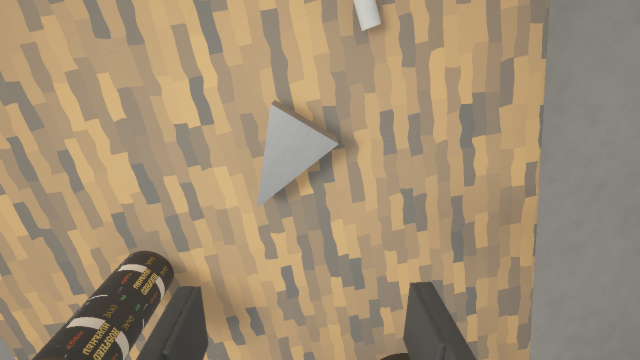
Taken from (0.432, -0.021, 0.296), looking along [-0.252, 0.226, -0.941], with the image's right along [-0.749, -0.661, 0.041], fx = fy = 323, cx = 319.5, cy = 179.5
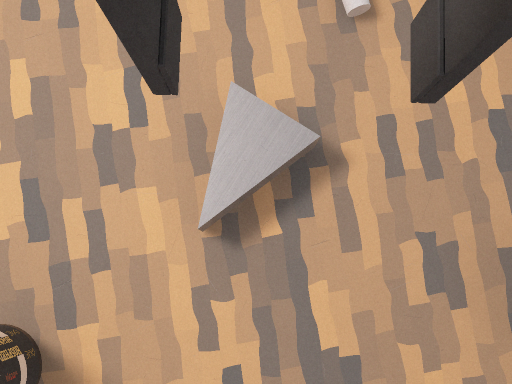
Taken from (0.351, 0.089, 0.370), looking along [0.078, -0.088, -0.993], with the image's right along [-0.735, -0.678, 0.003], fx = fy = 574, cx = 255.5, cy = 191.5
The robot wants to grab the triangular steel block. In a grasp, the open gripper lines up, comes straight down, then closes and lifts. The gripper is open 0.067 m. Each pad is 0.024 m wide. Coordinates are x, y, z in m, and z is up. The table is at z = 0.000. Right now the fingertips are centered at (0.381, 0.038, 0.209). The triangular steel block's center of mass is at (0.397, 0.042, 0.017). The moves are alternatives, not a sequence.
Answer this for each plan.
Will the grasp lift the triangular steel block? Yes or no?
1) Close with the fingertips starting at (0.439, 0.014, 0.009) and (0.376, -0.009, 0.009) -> No
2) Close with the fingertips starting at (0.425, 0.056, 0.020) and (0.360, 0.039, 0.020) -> Yes
